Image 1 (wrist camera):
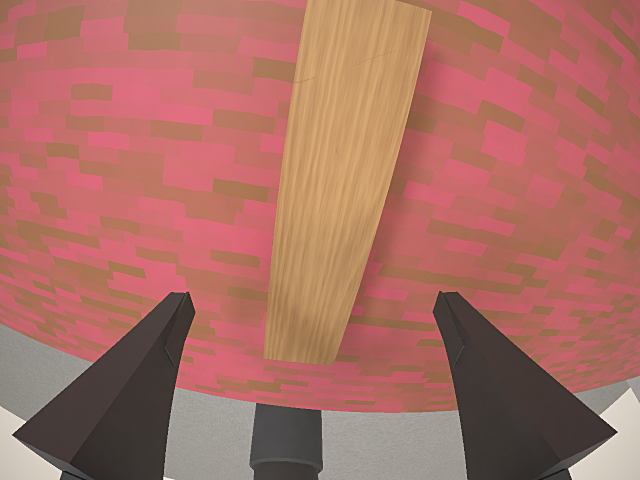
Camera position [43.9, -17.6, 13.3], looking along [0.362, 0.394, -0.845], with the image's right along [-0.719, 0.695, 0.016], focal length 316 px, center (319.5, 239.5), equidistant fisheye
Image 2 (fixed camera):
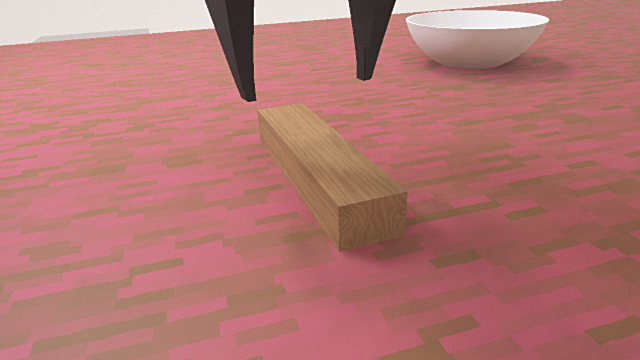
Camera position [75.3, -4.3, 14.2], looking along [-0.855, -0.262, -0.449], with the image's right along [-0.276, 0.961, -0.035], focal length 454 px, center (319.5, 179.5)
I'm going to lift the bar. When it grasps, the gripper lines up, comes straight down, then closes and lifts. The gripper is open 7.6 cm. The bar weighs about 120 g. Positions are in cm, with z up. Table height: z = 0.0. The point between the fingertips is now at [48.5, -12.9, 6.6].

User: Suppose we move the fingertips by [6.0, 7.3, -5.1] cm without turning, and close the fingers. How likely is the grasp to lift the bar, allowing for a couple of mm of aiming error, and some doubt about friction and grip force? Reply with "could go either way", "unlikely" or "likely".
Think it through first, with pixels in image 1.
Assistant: Open fingertips: [266, 355] and [388, 353]
Their height above the table: 1.5 cm
Way in: clear.
Between the pads: nothing. They close 0.4 cm to the side of it.
Answer: unlikely

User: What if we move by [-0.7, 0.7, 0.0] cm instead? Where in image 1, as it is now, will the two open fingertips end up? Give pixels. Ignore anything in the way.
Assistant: [223, 303] and [464, 299]

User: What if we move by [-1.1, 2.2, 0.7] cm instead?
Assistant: [264, 338] and [495, 327]

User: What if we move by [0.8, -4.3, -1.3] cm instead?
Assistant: [97, 215] and [321, 210]

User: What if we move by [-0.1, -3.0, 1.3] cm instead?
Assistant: [95, 268] and [393, 273]

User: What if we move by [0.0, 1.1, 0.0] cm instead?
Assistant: [219, 319] and [450, 316]

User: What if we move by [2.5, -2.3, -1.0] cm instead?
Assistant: [120, 280] and [326, 286]
